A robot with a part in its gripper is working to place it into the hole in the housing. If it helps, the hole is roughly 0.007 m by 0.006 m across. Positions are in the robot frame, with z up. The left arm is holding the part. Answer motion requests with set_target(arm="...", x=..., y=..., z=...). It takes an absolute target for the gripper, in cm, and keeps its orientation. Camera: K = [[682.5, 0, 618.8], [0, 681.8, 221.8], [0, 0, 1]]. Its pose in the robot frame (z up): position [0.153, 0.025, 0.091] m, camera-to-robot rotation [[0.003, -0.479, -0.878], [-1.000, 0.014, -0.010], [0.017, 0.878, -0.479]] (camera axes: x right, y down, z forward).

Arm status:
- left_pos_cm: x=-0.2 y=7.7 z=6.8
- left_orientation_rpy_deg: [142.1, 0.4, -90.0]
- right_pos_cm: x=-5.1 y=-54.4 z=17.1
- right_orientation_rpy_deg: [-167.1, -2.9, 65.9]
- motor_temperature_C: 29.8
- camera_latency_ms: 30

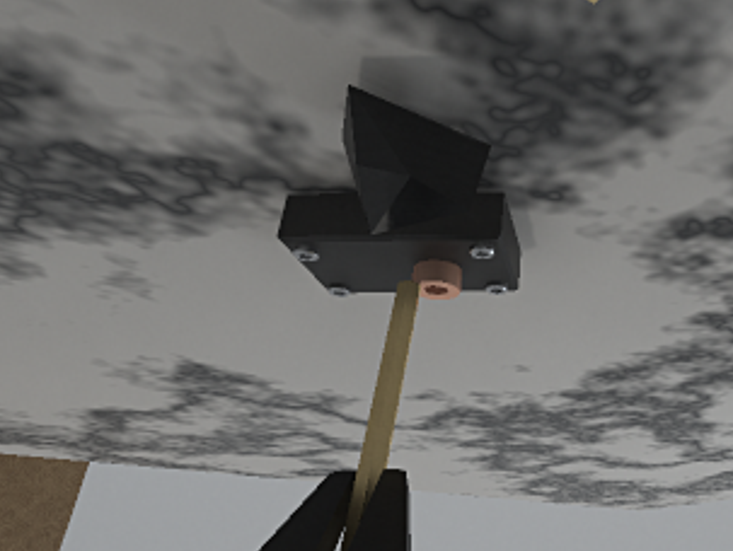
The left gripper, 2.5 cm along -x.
set_target(arm="left", x=-2.7, y=7.7, z=6.8)
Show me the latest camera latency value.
30 ms
